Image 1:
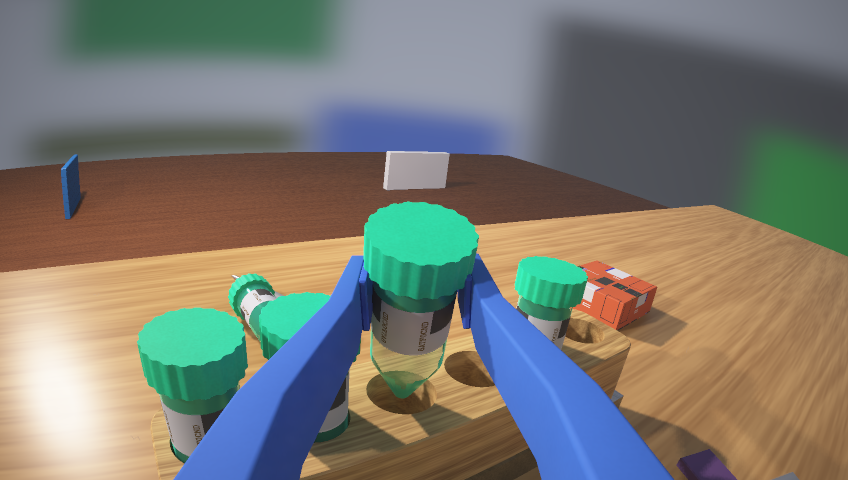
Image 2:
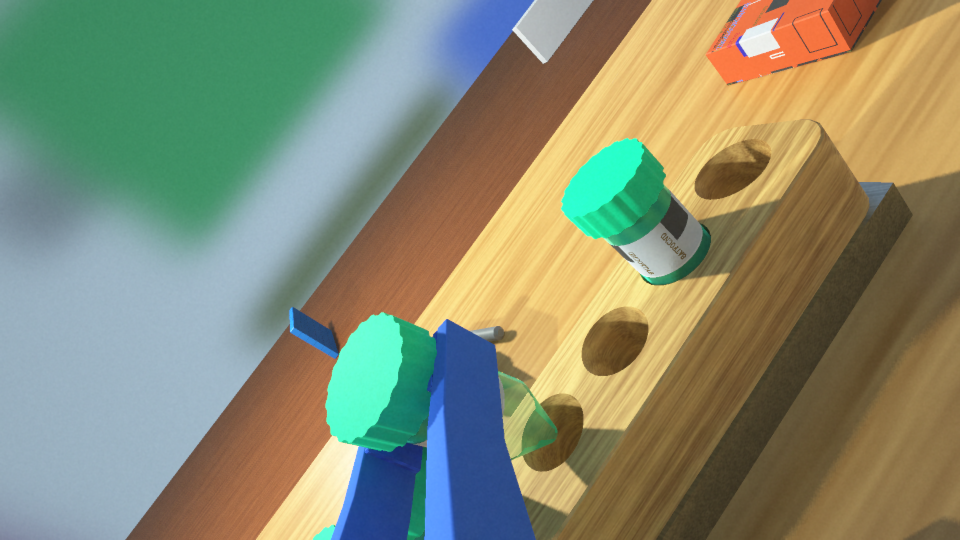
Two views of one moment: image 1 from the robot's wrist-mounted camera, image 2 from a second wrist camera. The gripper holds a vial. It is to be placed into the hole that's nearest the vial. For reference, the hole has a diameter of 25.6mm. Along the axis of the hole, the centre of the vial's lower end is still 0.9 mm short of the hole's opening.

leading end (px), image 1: (401, 391)
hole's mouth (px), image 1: (401, 391)
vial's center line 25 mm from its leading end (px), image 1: (407, 345)
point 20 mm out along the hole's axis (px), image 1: (407, 345)
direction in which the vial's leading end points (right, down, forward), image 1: [-0.11, 0.82, 0.56]
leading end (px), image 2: (549, 433)
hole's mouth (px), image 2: (551, 430)
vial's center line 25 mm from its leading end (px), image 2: (494, 416)
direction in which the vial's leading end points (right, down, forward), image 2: [0.70, 0.39, 0.59]
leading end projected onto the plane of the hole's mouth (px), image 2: (551, 434)
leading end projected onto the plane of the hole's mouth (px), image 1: (401, 393)

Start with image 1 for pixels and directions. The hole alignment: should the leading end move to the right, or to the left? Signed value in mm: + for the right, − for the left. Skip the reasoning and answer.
-0.1

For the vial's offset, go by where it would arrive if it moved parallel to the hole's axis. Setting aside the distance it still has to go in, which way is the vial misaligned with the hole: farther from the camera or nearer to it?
Nearer

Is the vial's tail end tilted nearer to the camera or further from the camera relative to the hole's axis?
nearer

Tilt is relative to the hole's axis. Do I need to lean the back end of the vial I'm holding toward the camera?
No.
